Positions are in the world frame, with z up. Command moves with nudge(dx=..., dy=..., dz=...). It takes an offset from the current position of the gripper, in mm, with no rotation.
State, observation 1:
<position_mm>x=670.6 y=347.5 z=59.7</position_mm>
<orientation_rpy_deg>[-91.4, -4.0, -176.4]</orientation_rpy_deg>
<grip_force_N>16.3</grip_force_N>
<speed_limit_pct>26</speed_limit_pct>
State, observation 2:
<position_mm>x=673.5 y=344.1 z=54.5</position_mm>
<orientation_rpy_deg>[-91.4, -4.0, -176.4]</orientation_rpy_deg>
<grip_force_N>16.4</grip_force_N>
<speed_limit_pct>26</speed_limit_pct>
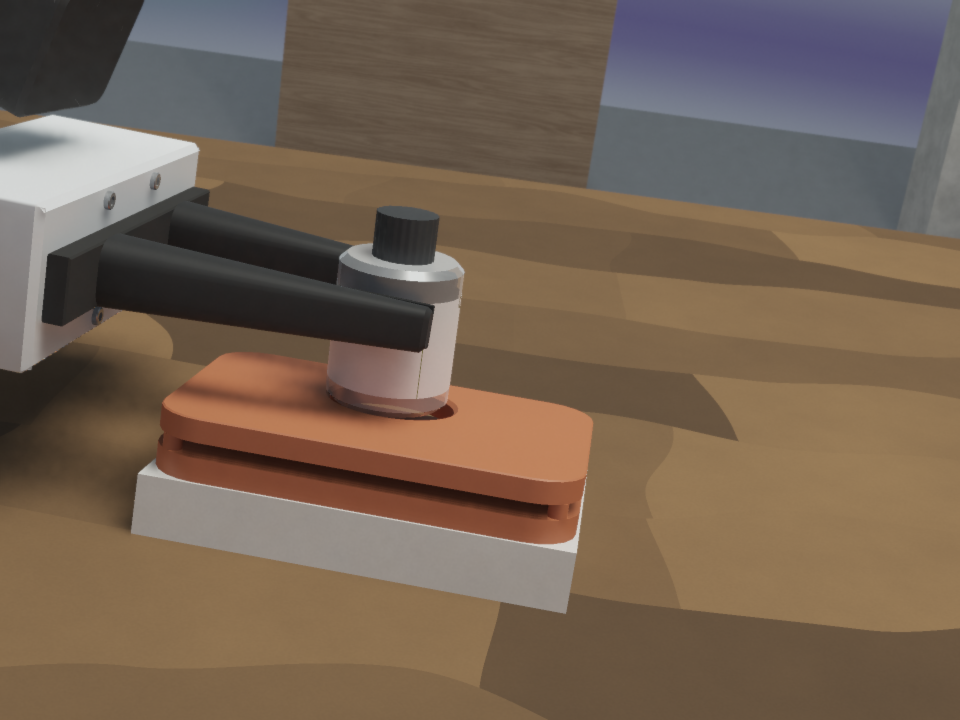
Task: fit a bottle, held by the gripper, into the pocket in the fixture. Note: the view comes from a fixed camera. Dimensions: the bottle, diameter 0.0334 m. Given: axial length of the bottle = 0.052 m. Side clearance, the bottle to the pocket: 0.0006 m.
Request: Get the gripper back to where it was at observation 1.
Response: nudge(dx=-2.9, dy=3.4, dz=5.2)
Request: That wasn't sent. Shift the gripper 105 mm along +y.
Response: nudge(dx=0.0, dy=105.0, dz=0.0)
